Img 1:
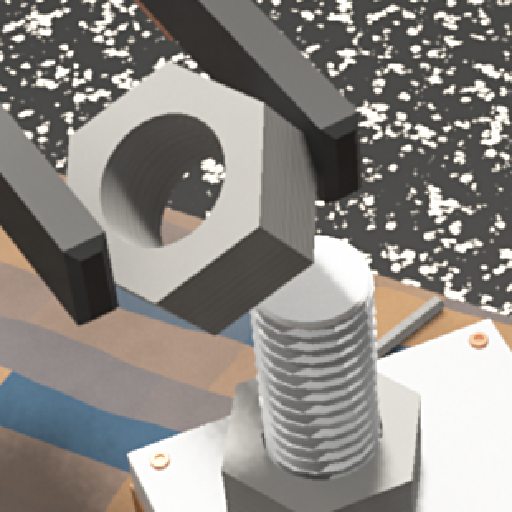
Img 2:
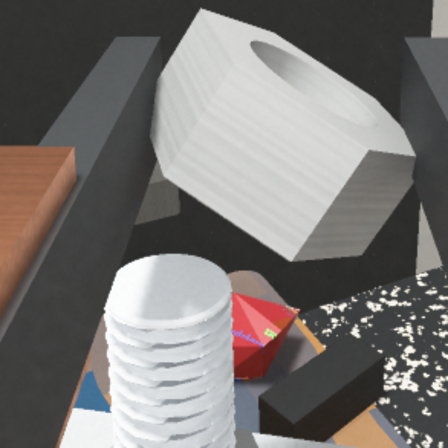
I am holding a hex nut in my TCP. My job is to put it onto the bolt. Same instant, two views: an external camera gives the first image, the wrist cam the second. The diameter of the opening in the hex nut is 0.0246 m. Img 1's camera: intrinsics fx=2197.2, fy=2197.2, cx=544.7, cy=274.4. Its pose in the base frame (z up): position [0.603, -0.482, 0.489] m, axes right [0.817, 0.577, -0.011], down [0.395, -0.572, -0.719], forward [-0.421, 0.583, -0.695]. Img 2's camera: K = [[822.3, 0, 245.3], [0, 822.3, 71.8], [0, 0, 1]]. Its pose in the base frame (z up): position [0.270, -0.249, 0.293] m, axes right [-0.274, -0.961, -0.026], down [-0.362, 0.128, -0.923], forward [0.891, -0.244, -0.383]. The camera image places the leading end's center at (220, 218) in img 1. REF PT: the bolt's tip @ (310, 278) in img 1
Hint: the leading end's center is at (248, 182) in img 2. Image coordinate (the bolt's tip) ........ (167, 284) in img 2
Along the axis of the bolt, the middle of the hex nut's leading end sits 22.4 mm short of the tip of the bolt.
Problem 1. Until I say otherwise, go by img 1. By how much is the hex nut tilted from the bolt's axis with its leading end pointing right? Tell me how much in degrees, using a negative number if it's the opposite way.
26.1
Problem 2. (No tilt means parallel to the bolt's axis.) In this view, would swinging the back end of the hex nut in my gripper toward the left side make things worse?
Yes
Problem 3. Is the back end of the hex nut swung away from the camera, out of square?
No
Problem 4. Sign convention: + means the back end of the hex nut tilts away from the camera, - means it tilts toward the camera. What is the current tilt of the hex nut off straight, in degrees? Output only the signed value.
-19.5
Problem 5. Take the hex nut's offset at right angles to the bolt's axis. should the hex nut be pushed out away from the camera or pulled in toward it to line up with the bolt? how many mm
pushed out away from the camera, 4 mm
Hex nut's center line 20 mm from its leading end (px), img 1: (163, 180)
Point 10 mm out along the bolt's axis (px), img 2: (165, 235)
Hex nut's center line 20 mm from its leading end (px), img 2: (313, 84)
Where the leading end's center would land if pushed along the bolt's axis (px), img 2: (249, 298)
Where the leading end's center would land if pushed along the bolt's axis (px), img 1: (230, 300)
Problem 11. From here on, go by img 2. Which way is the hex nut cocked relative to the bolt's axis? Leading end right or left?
Left
